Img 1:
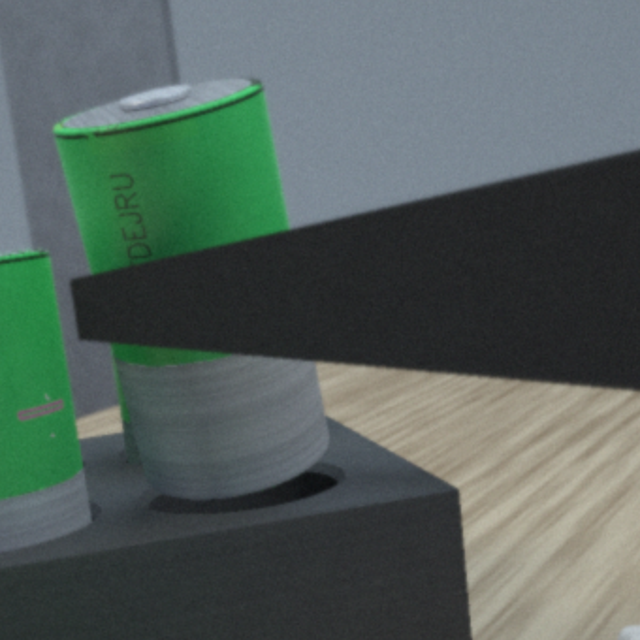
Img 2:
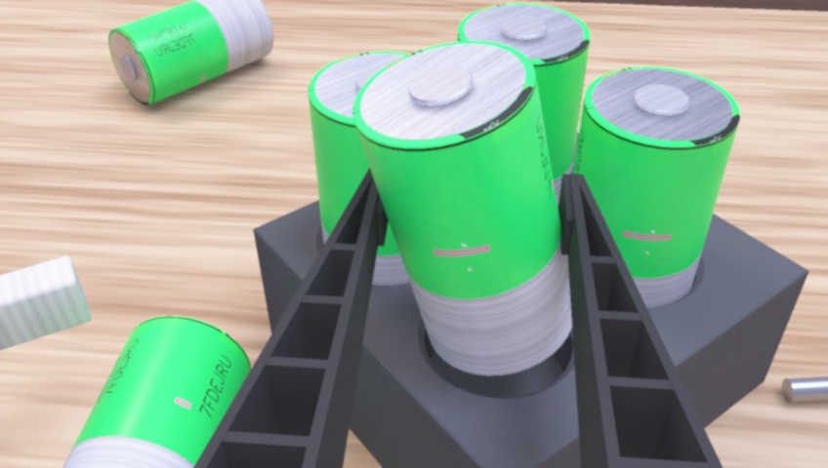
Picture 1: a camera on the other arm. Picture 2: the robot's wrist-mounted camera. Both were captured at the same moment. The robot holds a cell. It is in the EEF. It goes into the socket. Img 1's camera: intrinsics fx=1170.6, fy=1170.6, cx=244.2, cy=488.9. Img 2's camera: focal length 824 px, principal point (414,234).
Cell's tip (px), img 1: (237,456)
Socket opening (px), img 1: (242,485)
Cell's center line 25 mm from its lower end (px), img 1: (207,323)
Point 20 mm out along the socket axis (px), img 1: (227,373)
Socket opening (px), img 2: (498,334)
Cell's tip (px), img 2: (500,317)
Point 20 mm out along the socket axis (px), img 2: (503,269)
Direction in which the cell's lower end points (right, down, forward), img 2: [0.24, 0.73, 0.64]
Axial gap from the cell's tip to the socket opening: 5 mm
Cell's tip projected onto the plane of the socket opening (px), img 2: (498,333)
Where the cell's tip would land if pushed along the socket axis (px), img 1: (241,485)
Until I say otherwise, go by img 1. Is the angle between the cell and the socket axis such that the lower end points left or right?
Right
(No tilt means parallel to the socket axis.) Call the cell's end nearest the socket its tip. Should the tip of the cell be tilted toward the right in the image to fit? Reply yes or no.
no
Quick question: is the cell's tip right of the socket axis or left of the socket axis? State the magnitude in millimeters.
0 mm
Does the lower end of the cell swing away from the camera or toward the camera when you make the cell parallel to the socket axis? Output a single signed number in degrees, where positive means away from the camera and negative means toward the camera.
-12
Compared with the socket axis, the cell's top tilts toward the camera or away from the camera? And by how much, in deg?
12 degrees toward
